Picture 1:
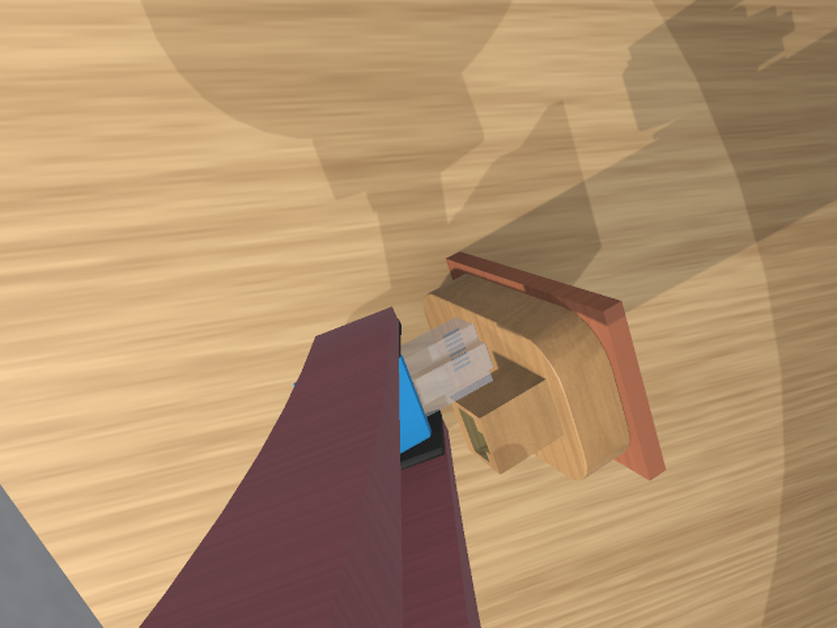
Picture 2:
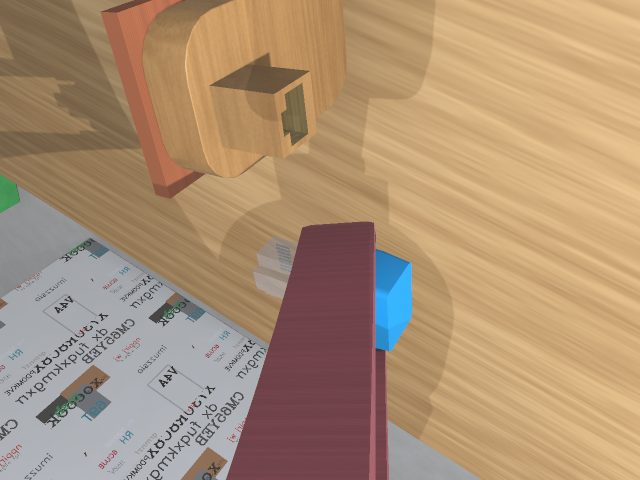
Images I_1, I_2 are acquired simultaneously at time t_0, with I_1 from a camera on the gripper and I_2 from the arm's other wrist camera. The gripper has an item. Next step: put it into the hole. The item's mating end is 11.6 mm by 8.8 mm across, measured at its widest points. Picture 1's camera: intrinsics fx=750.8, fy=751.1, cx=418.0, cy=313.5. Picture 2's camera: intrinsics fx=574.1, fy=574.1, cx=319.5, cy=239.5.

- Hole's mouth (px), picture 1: (474, 435)
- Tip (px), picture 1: (475, 348)
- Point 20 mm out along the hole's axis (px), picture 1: (395, 482)
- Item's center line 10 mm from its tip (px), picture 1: (428, 372)
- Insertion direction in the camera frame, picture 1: [0.85, -0.45, 0.29]
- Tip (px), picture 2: (268, 264)
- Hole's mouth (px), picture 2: (297, 114)
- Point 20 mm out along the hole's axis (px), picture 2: (380, 127)
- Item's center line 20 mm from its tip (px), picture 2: (346, 290)
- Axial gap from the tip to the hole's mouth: 0 mm
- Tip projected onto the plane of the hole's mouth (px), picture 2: (267, 264)
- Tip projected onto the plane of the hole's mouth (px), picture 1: (476, 347)

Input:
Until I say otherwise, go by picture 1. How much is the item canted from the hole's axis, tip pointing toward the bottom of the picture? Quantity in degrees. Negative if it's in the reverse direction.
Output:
1.1

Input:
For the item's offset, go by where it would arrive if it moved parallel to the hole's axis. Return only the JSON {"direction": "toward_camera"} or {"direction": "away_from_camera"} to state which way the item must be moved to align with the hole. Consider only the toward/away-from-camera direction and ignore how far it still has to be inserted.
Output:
{"direction": "away_from_camera"}

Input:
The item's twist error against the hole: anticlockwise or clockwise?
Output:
The twist error is anticlockwise.

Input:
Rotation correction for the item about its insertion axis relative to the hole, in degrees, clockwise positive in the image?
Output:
+2.7

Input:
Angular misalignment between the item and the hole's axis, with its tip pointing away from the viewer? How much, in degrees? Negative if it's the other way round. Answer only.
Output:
0.7
